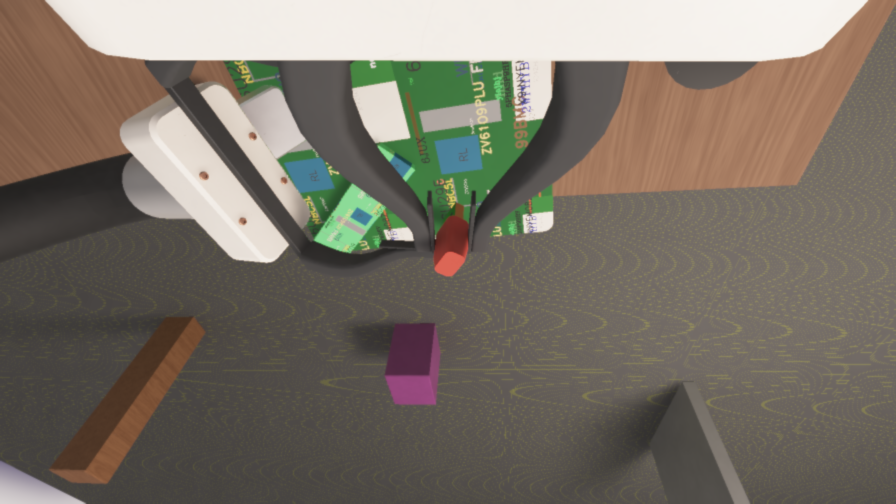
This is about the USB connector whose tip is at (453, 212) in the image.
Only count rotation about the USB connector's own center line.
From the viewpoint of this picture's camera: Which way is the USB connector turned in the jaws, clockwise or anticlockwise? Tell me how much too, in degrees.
clockwise, 29°

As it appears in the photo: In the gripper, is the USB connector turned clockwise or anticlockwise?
clockwise

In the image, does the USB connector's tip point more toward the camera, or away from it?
away

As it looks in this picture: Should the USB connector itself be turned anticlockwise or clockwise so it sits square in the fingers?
anticlockwise
